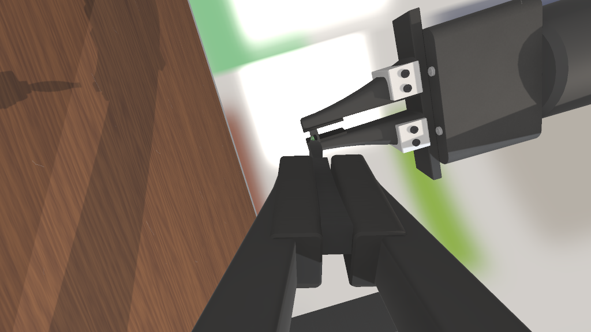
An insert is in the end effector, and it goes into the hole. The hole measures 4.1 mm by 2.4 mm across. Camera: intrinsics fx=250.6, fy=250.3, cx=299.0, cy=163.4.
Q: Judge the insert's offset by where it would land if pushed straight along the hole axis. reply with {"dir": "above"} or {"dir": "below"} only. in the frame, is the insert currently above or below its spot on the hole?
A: {"dir": "above"}
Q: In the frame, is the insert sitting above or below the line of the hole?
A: Above
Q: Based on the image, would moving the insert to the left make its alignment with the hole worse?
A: Yes
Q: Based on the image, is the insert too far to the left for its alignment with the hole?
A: Yes
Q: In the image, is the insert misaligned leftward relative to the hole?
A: Yes
